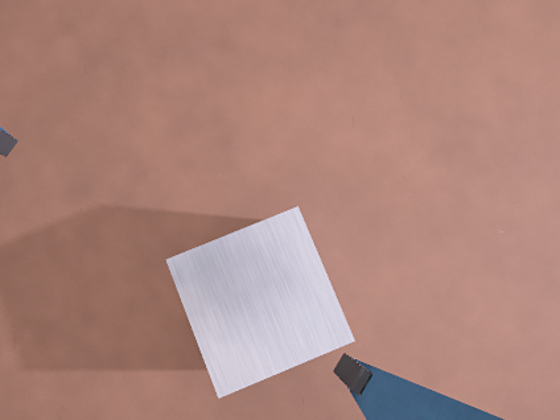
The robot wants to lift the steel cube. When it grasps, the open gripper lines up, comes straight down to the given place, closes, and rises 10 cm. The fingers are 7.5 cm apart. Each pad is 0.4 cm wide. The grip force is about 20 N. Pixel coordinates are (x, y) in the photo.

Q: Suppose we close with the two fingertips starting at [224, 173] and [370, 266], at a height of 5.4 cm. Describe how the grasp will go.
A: It slips out as the fingers close.
